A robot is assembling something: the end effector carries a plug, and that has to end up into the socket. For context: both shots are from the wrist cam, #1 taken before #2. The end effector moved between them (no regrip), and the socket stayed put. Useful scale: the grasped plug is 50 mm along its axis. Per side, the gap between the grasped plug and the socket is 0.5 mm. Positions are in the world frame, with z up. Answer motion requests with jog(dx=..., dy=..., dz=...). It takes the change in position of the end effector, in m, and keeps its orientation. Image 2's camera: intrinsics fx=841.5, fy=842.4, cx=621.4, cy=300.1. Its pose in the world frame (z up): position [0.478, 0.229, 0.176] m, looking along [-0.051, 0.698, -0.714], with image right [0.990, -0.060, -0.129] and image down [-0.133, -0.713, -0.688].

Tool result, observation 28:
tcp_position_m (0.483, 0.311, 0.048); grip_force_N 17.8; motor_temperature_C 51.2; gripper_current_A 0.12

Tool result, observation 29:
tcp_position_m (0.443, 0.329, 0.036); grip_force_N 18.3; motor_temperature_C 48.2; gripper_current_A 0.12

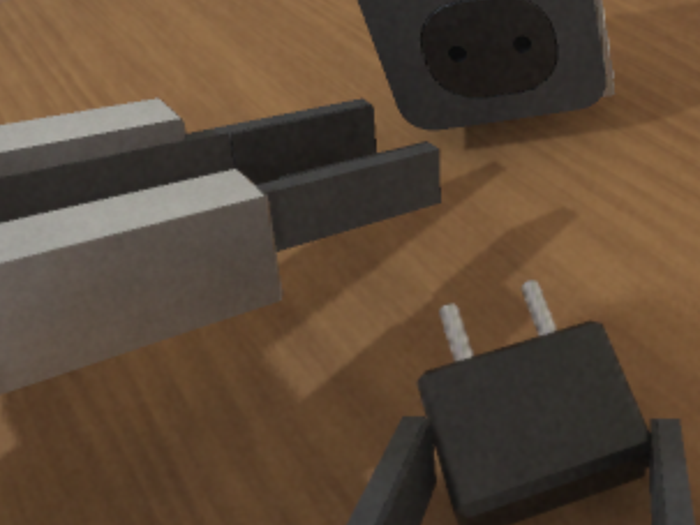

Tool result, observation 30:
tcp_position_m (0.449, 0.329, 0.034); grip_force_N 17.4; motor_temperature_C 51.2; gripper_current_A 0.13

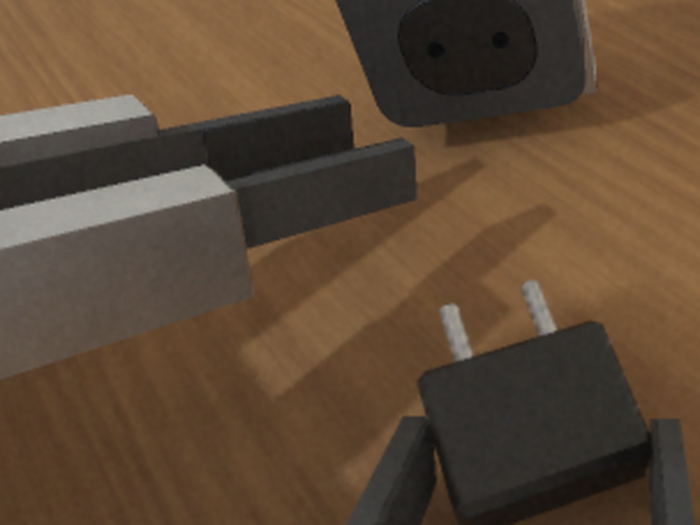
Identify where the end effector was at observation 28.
(0.483, 0.311, 0.048)
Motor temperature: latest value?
51.2 C
